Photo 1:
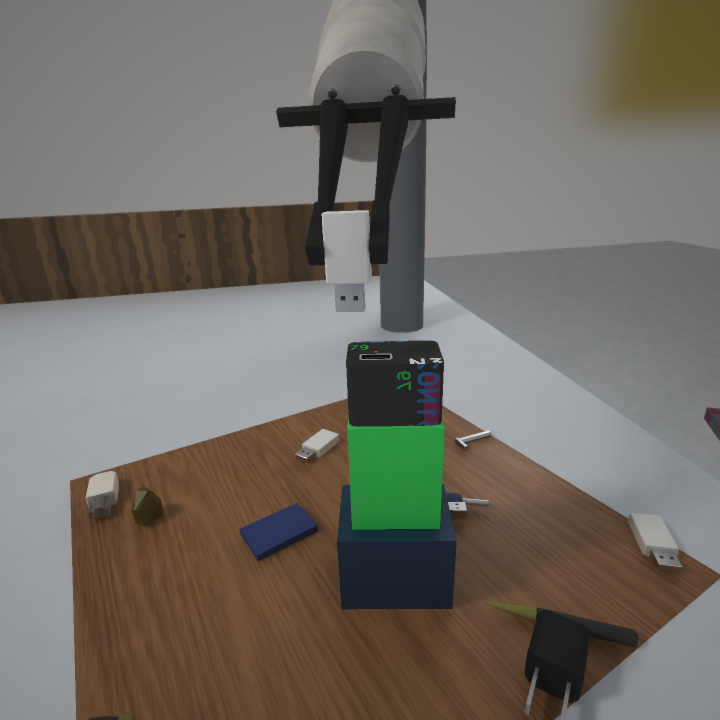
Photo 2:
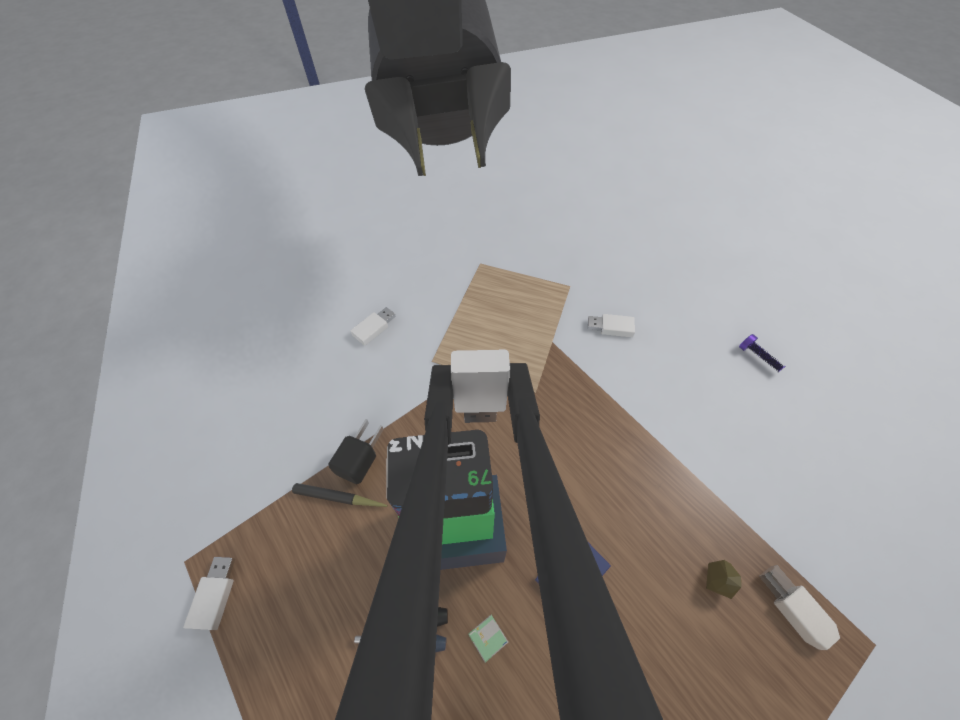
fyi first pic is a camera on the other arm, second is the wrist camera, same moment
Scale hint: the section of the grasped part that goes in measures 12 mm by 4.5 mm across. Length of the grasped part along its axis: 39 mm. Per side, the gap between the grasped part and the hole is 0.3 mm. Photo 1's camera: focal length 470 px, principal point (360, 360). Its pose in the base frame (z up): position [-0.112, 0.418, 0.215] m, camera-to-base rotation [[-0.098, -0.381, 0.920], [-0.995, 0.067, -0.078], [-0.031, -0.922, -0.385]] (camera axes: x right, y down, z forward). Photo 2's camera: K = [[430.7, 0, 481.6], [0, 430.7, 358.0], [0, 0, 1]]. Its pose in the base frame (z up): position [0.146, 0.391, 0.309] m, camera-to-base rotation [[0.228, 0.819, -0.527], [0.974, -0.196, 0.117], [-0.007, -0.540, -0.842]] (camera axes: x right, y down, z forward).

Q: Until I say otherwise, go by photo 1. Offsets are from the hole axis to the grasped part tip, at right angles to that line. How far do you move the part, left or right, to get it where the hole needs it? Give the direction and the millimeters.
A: 10.2 mm right

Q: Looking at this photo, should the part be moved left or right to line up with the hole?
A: It should be moved right.

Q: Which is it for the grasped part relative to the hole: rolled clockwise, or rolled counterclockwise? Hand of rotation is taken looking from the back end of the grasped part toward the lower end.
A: Clockwise

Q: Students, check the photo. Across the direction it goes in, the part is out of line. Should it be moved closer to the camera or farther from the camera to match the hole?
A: Farther

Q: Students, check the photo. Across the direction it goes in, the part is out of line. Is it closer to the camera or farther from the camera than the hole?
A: Closer

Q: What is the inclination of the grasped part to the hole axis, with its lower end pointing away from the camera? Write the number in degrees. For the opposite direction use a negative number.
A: 1
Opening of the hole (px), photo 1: (375, 356)
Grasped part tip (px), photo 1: (350, 309)
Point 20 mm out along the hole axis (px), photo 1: (375, 313)
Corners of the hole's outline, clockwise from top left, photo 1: (361, 354), (389, 354), (390, 358), (361, 359)
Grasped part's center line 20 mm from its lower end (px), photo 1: (348, 262)
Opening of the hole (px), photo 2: (457, 451)
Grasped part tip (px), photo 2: (480, 417)
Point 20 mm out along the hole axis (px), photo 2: (454, 432)
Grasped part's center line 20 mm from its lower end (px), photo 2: (480, 391)
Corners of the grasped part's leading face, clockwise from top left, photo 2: (464, 412), (495, 411), (496, 422), (464, 423)
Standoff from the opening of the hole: 23.0 mm
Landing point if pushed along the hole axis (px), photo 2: (480, 440)
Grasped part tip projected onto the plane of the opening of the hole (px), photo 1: (352, 360)
